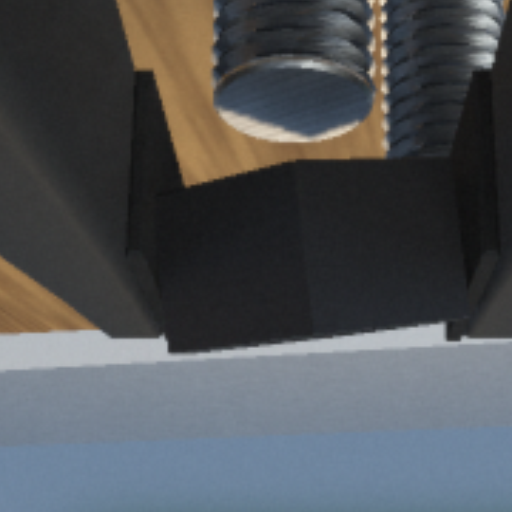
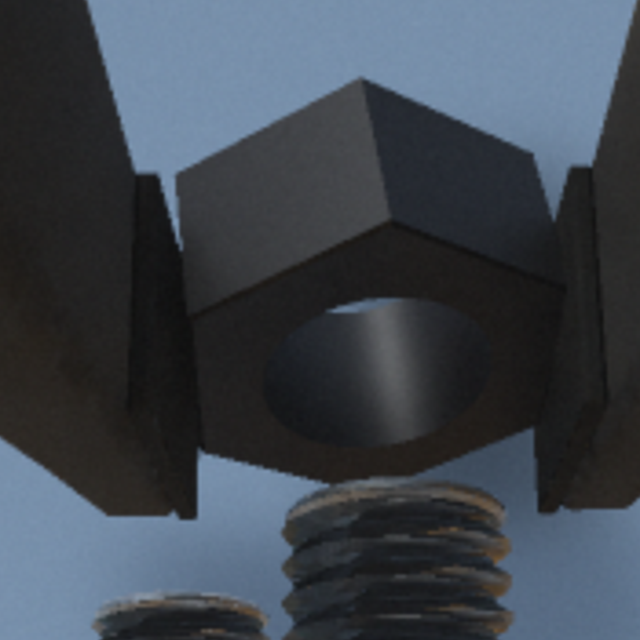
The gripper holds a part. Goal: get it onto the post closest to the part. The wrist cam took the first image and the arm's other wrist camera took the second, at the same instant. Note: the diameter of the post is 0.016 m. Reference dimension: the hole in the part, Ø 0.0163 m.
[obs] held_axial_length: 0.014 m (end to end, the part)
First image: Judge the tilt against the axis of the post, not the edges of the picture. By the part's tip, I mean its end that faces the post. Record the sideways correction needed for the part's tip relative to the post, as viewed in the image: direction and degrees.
Right, 7°
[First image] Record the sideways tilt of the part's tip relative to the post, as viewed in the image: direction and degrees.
Left, 7°
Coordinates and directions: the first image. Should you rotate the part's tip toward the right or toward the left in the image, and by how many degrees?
Toward the right, 7°
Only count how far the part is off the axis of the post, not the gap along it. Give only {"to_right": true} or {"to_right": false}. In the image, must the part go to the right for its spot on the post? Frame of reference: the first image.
{"to_right": false}
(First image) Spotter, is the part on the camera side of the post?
Yes
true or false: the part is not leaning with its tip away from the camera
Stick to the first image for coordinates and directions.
true
